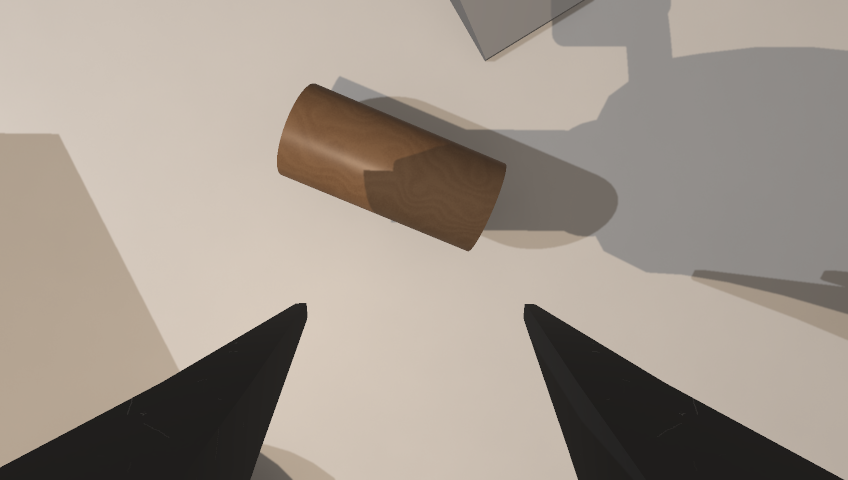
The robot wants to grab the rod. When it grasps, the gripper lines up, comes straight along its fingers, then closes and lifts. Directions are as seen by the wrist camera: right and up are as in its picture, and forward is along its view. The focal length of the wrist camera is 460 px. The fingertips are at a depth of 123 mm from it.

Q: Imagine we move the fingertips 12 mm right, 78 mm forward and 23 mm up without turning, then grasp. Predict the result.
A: It slips out as the fingers close.
